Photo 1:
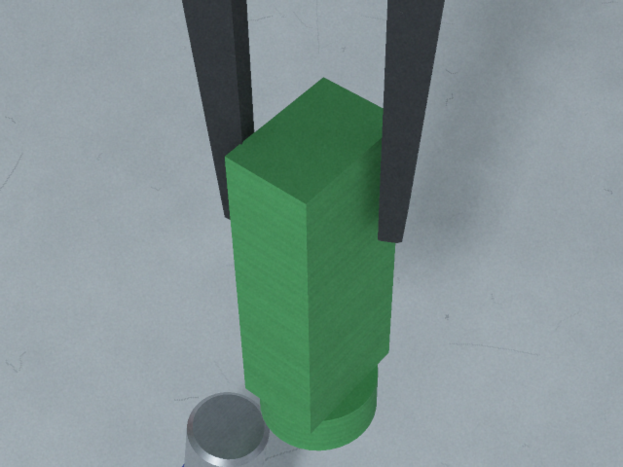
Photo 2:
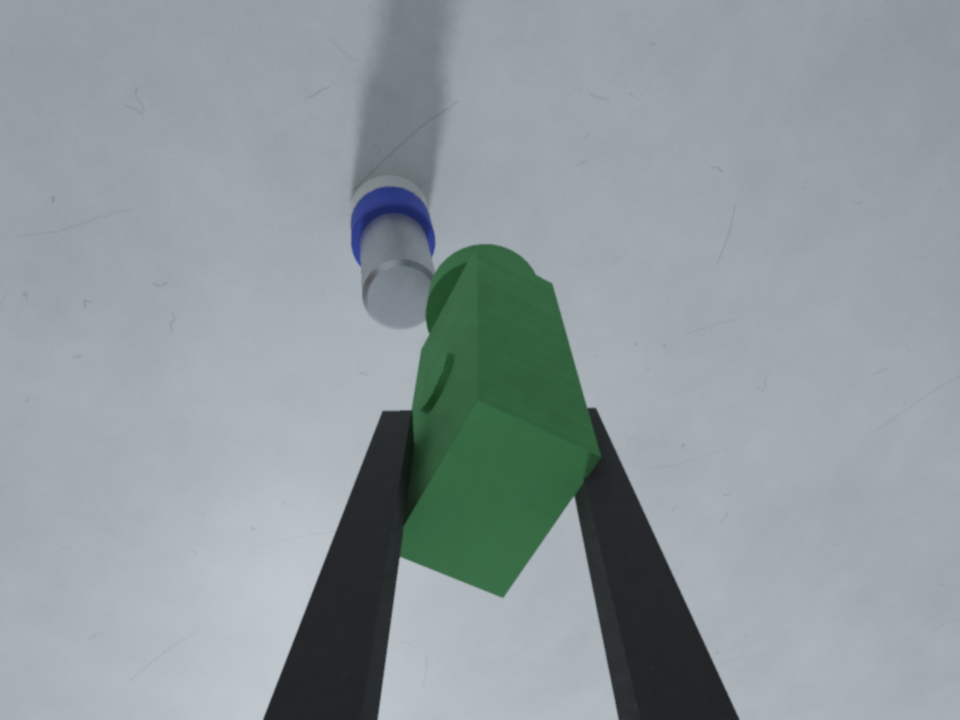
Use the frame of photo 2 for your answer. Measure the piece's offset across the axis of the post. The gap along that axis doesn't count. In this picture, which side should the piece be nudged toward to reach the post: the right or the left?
It should be nudged toward the left.
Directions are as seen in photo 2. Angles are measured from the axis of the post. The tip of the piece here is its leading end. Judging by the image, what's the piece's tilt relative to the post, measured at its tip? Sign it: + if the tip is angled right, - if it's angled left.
7°
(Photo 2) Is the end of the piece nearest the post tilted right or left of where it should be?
right
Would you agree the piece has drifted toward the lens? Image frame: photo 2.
Yes
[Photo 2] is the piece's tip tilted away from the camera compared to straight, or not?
yes
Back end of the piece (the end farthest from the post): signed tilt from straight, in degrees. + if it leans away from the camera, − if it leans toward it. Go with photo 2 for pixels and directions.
-7°
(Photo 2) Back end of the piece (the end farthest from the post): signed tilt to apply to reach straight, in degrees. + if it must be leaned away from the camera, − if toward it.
7°
